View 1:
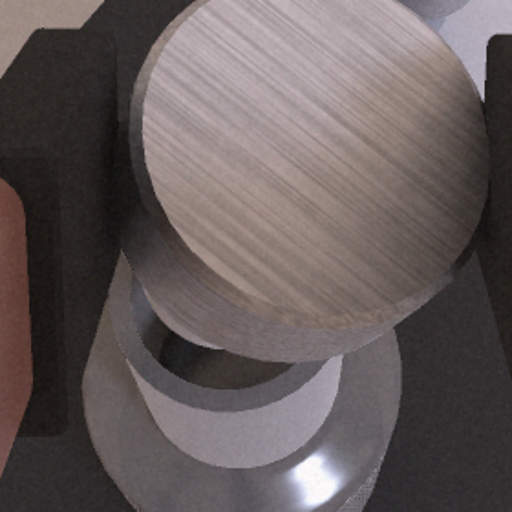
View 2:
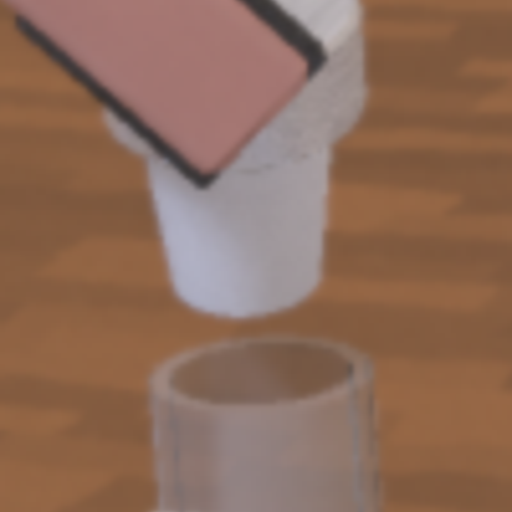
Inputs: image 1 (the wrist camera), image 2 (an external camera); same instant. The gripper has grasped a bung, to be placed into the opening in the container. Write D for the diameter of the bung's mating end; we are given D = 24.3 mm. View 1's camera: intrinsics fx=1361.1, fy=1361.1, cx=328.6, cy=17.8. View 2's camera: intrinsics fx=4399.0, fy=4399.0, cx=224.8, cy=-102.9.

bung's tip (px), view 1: [224, 263]
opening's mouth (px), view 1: [230, 289]
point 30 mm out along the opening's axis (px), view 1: [218, 207]
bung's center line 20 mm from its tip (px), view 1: [266, 208]
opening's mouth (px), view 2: [261, 373]
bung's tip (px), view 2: [246, 275]
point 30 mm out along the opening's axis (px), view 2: [245, 158]
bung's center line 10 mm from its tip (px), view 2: [242, 211]
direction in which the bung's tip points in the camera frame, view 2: [0.06, 0.88, 0.47]
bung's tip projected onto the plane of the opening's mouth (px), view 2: [253, 373]
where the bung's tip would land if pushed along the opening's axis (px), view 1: [229, 297]

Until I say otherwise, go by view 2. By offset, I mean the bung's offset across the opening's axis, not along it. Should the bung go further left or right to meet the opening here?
right

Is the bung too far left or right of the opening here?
left

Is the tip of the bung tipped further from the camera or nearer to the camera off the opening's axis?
further

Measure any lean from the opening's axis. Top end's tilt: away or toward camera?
toward

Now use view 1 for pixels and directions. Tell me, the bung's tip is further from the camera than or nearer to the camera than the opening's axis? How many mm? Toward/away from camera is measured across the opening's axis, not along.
1.0 mm nearer

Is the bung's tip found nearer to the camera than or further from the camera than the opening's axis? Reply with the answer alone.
nearer
